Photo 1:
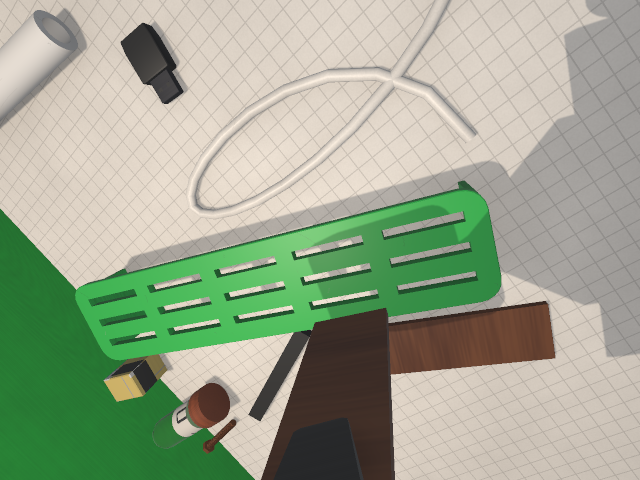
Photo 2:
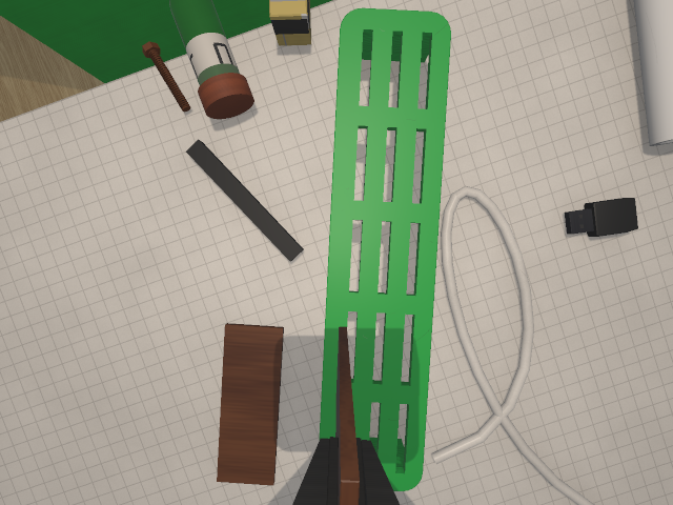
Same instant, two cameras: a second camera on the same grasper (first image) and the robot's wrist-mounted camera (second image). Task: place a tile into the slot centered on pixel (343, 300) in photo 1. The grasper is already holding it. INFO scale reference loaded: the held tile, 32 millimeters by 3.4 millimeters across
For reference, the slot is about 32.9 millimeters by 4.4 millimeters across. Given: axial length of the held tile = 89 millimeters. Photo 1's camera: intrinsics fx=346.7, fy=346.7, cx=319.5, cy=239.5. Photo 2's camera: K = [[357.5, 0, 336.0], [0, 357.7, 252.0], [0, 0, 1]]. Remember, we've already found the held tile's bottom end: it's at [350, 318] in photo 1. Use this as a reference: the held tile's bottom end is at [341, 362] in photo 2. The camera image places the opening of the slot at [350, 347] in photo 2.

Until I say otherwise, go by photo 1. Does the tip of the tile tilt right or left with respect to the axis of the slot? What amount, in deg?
left, 3 degrees

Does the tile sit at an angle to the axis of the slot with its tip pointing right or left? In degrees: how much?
left, 3 degrees

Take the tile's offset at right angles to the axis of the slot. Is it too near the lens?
No

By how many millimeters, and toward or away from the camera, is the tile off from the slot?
1.8 mm away from the camera.

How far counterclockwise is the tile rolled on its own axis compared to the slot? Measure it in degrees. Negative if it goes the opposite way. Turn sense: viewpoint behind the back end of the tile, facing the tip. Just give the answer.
1
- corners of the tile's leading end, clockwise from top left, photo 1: [314, 322], [386, 307], [388, 314], [317, 328]
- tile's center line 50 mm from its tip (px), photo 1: [337, 404]
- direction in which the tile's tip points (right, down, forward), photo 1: [0.16, -0.29, 0.94]
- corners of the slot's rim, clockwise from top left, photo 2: [348, 311], [357, 311], [353, 382], [344, 382]
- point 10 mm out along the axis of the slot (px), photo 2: [351, 354]
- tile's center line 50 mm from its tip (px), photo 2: [343, 433]
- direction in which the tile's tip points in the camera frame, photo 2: [0.00, -0.10, 0.99]
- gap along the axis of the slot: 10.0 mm
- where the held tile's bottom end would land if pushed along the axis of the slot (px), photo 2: [341, 355]
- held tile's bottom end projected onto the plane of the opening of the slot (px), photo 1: [353, 307]

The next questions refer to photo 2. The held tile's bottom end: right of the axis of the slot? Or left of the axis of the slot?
left

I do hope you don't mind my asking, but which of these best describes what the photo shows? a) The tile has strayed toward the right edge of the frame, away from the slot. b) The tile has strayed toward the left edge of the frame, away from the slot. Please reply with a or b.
b

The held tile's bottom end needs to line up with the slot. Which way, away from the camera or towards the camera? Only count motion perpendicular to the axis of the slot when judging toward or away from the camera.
towards

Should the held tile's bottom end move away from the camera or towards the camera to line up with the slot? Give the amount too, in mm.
towards, 3.3 mm
